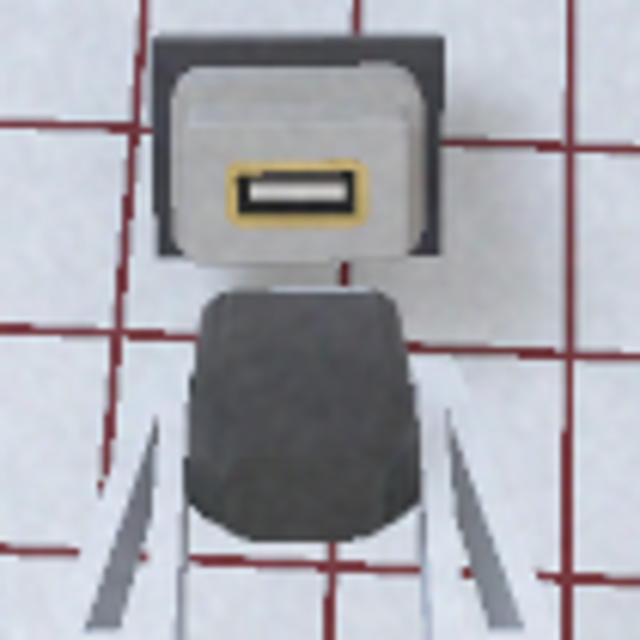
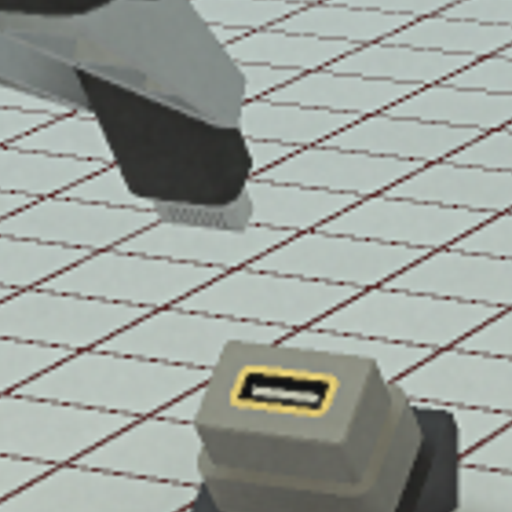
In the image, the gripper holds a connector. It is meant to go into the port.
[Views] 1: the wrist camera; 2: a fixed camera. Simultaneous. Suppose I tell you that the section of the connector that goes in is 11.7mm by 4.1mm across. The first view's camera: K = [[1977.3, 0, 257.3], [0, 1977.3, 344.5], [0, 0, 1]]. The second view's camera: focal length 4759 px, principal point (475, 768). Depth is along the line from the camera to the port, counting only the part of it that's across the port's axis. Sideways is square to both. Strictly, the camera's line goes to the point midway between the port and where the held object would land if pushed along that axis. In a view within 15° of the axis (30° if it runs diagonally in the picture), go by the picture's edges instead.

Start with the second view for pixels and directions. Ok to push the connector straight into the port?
Yes. It's lined up and straight, so guide it straight in.
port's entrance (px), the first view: (297, 194)
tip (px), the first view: (299, 310)
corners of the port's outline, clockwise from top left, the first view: (235, 172), (357, 171), (357, 215), (236, 216)
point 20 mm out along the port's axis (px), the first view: (297, 250)
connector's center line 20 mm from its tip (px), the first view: (301, 397)
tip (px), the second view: (208, 215)
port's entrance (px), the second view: (283, 390)
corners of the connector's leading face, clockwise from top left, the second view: (171, 198), (255, 208), (244, 233), (161, 223)
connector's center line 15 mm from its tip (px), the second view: (175, 141)
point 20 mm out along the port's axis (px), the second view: (243, 300)
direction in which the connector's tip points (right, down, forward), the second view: [0.22, 0.52, 0.82]
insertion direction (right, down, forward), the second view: [0.23, 0.52, 0.82]
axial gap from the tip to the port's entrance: 37.7 mm
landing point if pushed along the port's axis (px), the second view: (285, 390)
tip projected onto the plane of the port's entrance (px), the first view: (298, 193)
